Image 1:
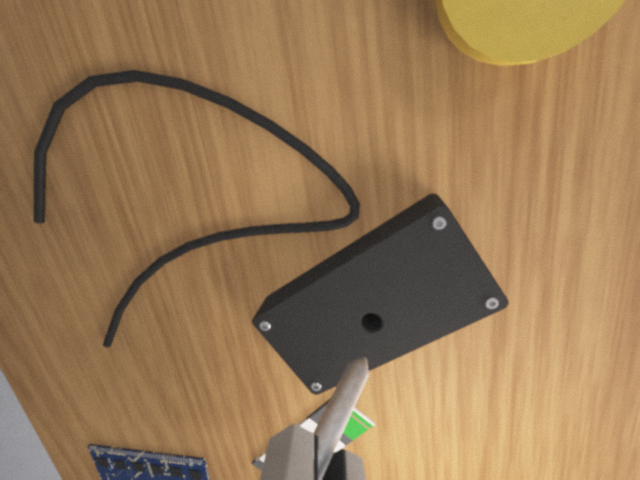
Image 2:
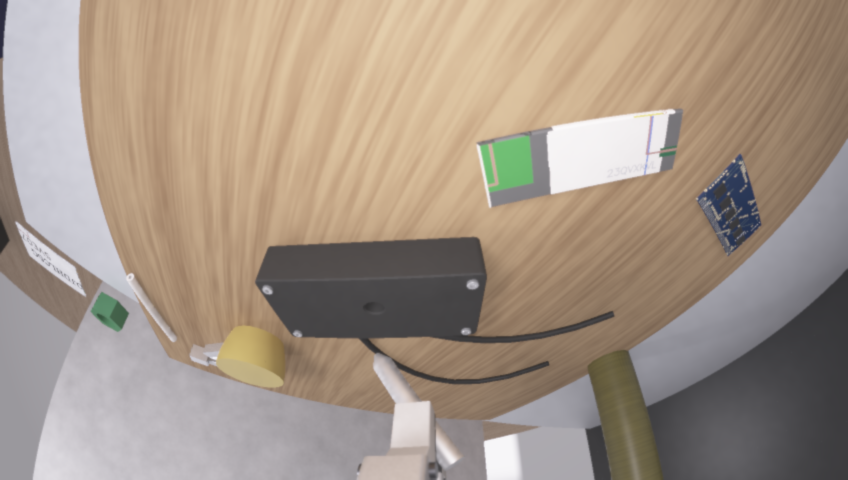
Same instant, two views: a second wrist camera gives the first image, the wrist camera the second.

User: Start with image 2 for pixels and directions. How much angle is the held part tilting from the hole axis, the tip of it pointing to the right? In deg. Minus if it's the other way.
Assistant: -30
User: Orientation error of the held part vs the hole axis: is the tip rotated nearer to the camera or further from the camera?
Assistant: further
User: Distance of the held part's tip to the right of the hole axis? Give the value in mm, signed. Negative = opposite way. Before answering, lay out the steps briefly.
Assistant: Tip at (376, 355), hole at (374, 308)
Gap along the axis ≈ 21.3 mm
Pushed straight in, it lands at (379, 309)
Its miss has a component of 5.3 px to the right
Scale that way ≈ 2.36 px/mm
Offset = 5.3 / 2.36 = 2.2 mm
=> 2.2
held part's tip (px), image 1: (363, 358)
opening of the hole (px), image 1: (371, 322)
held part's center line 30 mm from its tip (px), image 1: (322, 443)
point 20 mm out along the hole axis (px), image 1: (370, 355)
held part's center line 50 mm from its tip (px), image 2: (452, 461)
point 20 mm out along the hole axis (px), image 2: (371, 351)
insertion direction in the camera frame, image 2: [-0.02, -0.71, 0.70]
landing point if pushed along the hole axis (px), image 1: (365, 323)
